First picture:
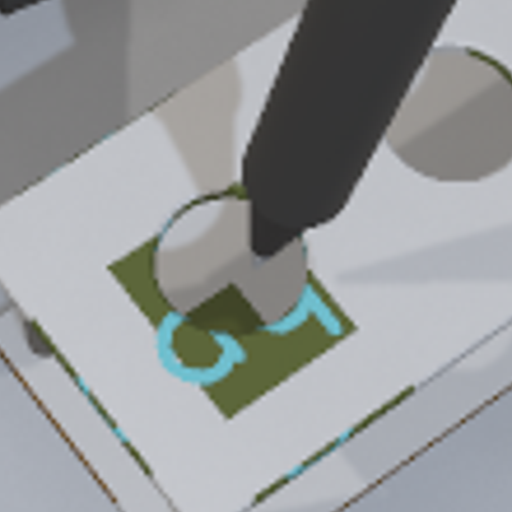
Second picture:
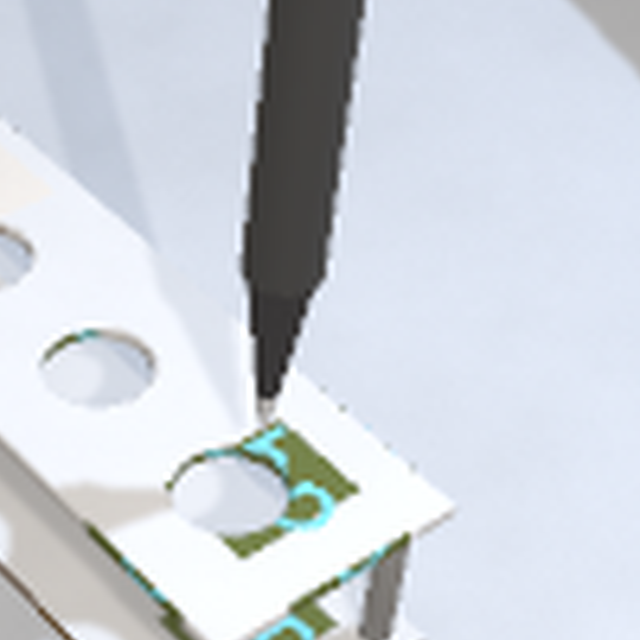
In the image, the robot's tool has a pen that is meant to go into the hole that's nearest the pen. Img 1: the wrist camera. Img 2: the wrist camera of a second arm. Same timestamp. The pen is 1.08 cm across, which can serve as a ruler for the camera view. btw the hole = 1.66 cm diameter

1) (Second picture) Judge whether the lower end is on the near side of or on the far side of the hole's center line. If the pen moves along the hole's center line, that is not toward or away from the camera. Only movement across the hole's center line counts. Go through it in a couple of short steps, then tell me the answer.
The second picture: lower end at (263, 429), hole at (230, 488)
The first picture: lower end at (255, 263), hole at (231, 260)
Let g be the gap along the axis, d the offset away from the second picture's camera, and s the offset to the right in the second picture
s ≈ 3.8 mm
In the second picture it looks 8.3 mm out along the axis: 0.68 g + 0.73 d - 0.01 s = 8.3
In the first picture it looks 2.5 mm across the axis (right is positive): 1.0 d - 0.07 s = 2.5
Solving: g = 9.3 mm, d = 2.8 mm
So: Far side

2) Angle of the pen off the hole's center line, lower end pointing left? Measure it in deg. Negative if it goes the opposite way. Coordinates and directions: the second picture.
+1

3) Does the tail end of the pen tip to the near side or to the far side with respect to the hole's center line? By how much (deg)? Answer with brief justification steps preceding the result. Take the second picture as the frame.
If it were straight, the pen would be seen about 45° from end-on
It's seen about 52° from end-on
Its tail end leans 52 - 45 = 7° to the far side, so its lower end points to the near side
So: Far side, 7°
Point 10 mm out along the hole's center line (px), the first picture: (233, 224)
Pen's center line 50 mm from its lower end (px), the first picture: (347, 69)
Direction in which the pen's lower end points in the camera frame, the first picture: [-0.25, 0.26, 0.93]
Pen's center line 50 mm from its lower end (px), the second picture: (305, 89)
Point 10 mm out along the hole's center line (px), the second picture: (234, 438)
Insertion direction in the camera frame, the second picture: [0.00, 0.58, 0.81]
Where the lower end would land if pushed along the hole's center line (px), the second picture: (258, 476)
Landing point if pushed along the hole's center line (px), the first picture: (253, 295)

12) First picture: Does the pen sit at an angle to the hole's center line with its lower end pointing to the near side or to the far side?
Far side

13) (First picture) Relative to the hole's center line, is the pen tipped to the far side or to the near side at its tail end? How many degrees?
Near side, 2°

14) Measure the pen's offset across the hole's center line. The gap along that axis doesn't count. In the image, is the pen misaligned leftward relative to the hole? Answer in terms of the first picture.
No

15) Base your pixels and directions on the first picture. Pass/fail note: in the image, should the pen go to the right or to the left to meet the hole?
To the left
